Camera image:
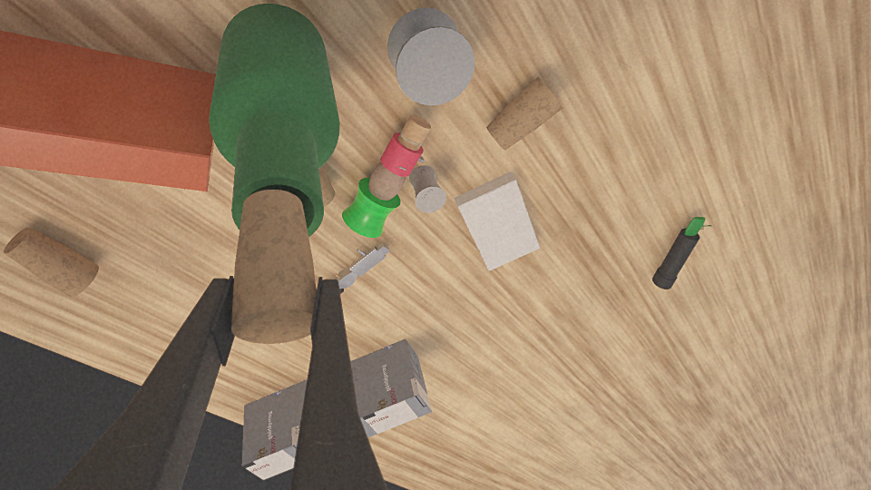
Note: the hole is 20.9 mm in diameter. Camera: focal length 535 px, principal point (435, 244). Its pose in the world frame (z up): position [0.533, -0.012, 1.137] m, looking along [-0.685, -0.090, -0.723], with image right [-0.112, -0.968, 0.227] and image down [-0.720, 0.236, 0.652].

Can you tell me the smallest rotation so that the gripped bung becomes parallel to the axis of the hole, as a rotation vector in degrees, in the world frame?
[4, 16, 0]
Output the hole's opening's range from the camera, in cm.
16.8 cm
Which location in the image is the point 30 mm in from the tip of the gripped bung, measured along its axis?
(275, 301)
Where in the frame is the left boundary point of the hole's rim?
(242, 213)
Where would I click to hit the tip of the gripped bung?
(273, 207)
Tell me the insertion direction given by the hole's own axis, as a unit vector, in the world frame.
[0.00, 0.00, -1.00]
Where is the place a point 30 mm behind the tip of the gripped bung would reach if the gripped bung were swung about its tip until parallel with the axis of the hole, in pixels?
(274, 280)
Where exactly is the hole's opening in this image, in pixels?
(278, 213)
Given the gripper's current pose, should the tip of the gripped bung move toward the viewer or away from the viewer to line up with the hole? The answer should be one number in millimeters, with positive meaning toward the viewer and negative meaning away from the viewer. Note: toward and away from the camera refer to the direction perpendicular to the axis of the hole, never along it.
-6.4
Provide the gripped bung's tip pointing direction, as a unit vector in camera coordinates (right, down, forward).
[-0.17, -0.85, 0.50]
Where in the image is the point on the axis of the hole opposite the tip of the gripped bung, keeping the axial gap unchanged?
(279, 224)
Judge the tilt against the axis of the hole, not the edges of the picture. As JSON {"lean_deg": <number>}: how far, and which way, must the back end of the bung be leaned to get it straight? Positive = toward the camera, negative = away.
{"lean_deg": 17}
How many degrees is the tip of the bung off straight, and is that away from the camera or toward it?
17°, toward the camera
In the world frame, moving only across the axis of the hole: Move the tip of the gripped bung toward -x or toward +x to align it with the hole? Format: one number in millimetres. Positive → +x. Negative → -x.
-6.5
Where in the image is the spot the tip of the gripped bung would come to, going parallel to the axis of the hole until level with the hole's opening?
(273, 196)
